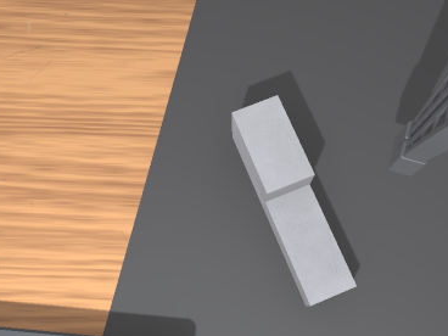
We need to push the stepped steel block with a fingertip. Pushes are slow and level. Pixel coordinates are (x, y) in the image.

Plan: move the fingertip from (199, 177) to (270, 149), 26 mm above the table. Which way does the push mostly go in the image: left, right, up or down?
right

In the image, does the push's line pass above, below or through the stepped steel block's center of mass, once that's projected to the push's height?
Above it

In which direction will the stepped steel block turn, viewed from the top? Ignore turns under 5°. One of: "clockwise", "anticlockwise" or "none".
clockwise
